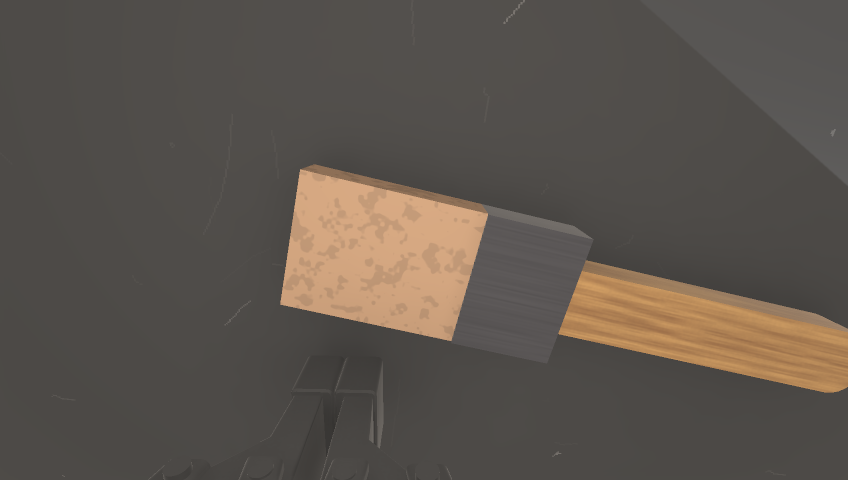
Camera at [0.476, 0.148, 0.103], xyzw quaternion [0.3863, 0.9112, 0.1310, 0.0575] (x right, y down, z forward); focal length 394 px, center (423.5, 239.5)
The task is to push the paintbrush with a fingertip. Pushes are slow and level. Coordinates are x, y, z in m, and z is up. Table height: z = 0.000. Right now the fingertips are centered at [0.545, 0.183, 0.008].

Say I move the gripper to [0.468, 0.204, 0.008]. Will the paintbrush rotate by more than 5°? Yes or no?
Yes
